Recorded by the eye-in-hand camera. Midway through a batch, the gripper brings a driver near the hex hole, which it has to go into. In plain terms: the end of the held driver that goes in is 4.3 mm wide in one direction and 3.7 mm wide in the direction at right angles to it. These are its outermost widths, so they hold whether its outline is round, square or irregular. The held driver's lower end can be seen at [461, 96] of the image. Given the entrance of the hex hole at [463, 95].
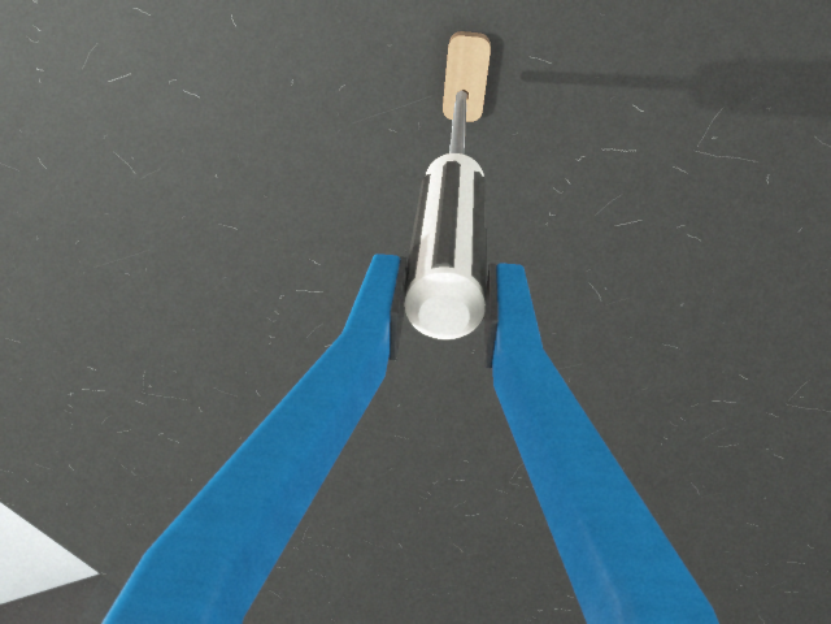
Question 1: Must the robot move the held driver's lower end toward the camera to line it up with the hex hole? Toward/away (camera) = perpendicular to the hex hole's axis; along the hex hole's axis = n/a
no

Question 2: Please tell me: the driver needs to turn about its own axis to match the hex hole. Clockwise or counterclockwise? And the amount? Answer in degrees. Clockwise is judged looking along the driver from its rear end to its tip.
Hard to tell from this view: probably between 18° clockwise and 11° counterclockwise. A closer look or another angle would help.

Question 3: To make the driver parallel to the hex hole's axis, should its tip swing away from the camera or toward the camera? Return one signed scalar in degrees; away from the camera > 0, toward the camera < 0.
-2

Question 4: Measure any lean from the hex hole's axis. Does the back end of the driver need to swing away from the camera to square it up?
Yes

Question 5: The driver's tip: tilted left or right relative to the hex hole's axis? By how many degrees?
1° left
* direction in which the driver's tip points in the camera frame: [0.08, -0.58, 0.81]
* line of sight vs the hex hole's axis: 19°
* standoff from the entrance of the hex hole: 2.22 cm
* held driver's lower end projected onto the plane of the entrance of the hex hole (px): [463, 76]
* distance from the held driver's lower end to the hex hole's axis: 0.75 cm
